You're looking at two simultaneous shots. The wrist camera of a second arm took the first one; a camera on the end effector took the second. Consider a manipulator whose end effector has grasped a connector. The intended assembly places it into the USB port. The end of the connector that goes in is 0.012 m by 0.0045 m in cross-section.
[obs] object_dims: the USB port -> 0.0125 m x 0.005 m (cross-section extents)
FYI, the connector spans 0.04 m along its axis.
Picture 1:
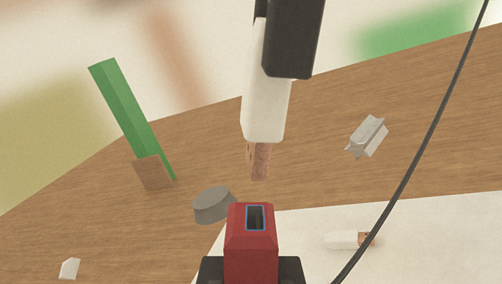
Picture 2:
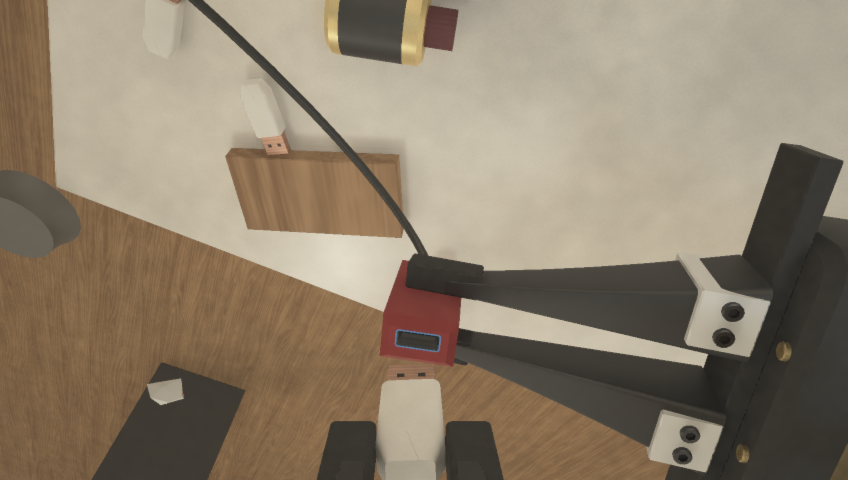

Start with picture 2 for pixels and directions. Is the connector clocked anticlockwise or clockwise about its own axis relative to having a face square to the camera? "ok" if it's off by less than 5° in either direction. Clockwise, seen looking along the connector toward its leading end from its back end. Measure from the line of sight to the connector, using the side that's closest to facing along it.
ok
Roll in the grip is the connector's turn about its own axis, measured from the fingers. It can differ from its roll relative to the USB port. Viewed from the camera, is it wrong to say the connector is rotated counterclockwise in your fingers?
No
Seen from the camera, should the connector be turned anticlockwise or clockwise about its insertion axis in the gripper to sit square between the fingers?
Clockwise
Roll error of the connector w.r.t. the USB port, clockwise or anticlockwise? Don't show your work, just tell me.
anticlockwise
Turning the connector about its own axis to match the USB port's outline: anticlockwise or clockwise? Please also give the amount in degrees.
8° clockwise
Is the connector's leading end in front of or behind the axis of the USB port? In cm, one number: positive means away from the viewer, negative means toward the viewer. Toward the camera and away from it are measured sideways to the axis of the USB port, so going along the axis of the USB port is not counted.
0.00
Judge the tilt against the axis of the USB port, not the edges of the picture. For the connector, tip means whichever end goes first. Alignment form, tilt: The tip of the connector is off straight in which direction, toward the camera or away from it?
The tip is off straight by 6° away from the camera.
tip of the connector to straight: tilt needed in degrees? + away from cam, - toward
-6°
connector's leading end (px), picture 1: (255, 169)
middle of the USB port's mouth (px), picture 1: (255, 217)
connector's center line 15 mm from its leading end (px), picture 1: (261, 121)
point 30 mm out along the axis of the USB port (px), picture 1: (255, 121)
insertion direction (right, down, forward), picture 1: [0.00, 0.94, 0.35]
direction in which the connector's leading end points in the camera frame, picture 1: [-0.10, 0.89, 0.45]
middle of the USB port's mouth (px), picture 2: (417, 340)
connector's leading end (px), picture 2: (411, 371)
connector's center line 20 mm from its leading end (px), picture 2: (411, 415)
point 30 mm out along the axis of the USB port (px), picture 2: (404, 405)
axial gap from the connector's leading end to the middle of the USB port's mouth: 1.57 cm
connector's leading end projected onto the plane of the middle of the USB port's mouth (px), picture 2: (418, 340)
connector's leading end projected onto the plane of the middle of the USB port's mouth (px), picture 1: (255, 217)
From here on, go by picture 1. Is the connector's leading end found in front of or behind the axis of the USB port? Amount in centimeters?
0.01 cm in front
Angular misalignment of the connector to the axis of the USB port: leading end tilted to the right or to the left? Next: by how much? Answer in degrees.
6° left
